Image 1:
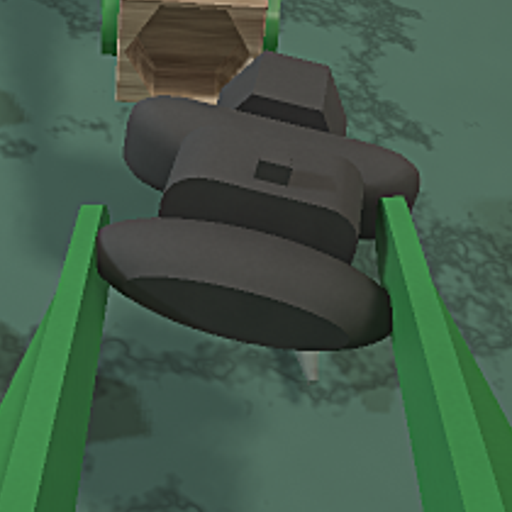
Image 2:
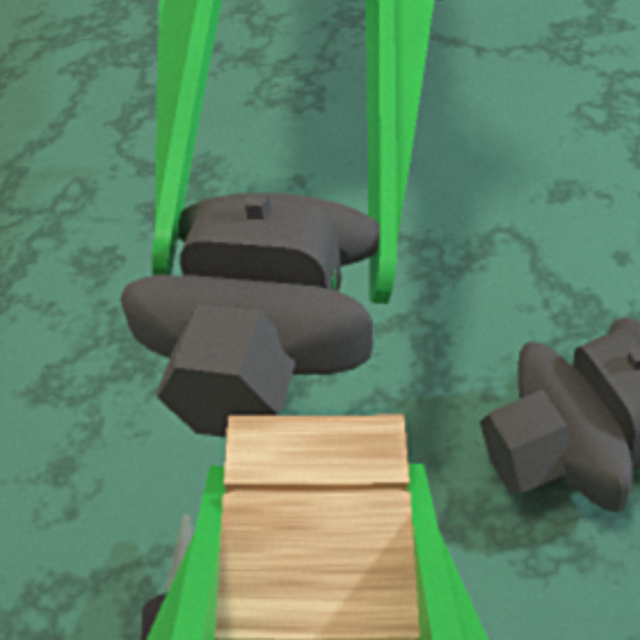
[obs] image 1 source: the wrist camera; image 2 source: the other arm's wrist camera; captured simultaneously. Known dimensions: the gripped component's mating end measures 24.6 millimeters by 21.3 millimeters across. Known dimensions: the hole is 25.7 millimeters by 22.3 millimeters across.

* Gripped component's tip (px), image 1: (285, 101)
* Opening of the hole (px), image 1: (189, 56)
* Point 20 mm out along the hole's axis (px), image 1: (188, 116)
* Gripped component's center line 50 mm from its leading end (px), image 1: (241, 291)
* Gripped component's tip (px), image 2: (215, 406)
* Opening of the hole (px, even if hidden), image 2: (316, 455)
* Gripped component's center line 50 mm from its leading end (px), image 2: (278, 227)
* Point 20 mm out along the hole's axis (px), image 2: (315, 366)
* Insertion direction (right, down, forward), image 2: [-0.01, 0.70, -0.71]
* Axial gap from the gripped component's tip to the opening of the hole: 11.6 mm
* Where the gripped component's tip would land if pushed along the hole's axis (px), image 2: (211, 459)
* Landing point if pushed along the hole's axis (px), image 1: (280, 67)
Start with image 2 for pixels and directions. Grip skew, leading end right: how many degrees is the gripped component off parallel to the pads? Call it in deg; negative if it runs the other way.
-10
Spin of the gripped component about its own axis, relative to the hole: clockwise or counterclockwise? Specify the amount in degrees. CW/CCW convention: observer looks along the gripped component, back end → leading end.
Clockwise, 5°
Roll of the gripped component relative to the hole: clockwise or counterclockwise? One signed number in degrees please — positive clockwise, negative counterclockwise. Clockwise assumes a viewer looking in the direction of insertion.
5
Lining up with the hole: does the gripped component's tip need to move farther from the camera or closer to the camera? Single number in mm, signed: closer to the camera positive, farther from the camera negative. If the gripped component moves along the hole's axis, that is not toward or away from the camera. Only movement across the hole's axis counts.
2.5
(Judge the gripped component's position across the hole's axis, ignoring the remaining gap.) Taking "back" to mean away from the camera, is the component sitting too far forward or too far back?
too far back
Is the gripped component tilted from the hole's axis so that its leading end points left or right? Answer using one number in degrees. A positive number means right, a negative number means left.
-12
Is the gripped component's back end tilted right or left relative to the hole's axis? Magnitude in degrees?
Right, 12°
